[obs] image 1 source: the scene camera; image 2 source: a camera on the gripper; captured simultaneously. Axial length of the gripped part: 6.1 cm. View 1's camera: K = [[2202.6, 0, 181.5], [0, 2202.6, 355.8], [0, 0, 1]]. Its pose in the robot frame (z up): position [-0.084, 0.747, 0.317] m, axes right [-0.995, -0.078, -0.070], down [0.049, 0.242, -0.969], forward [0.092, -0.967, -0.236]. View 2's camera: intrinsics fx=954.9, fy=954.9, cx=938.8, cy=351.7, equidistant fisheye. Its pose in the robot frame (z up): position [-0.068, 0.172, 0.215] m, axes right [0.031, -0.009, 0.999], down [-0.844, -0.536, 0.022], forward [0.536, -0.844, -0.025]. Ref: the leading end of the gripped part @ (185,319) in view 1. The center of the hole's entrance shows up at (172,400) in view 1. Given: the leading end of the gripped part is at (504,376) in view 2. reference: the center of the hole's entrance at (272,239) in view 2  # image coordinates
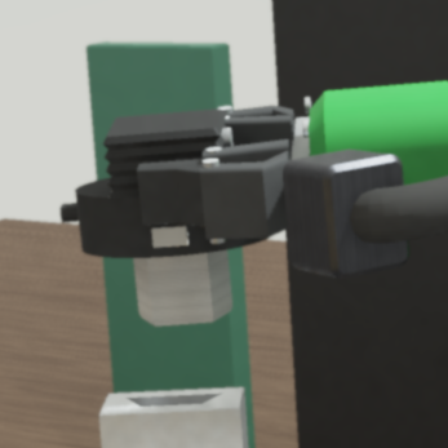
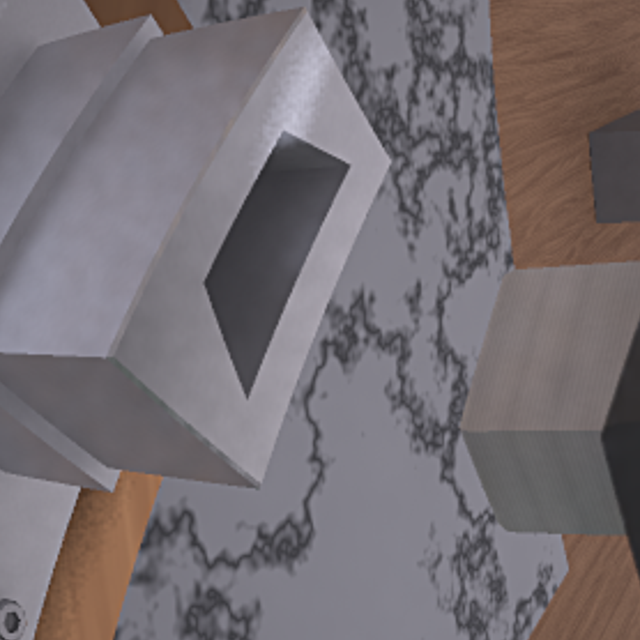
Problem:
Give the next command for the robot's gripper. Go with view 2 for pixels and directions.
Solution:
Swing the gripped part's back end 3° down in the image and 2° away from the camera, pivoting on its tip. Move the gripped part 13.3 mm up in the image and 12.7 mm toward the camera. Then slide it straight in.
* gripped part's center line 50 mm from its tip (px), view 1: (168,158)
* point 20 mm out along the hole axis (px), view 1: (167,335)
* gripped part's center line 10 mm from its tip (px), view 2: (592,373)
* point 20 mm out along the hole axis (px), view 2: (436,233)
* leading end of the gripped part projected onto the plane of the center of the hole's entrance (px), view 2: (344,370)
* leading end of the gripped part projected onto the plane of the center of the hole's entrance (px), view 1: (189,384)

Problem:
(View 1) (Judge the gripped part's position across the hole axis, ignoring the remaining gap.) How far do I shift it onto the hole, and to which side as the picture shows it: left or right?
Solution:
5.5 mm to the left

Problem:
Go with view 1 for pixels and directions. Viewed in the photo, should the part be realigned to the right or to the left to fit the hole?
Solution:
Left

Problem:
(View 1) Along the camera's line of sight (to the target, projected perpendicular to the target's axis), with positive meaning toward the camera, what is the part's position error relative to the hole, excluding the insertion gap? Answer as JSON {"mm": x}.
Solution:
{"mm": -17.5}
